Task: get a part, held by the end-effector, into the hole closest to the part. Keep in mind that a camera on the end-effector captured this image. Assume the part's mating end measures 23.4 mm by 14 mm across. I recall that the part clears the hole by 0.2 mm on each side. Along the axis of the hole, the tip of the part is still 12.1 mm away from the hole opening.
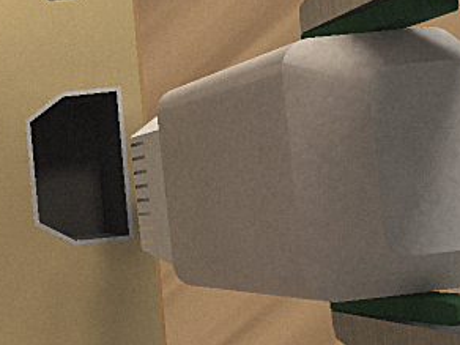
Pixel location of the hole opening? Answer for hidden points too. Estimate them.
[78, 168]
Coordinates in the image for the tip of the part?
[181, 189]
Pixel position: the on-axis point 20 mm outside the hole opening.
[125, 159]
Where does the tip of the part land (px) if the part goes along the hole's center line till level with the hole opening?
[146, 191]
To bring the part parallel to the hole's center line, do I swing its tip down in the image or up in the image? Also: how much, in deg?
up, 2°
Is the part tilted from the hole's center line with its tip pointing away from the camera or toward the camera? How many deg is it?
toward, 6°
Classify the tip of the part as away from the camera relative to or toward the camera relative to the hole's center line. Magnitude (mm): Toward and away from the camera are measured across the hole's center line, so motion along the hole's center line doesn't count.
away, 11 mm
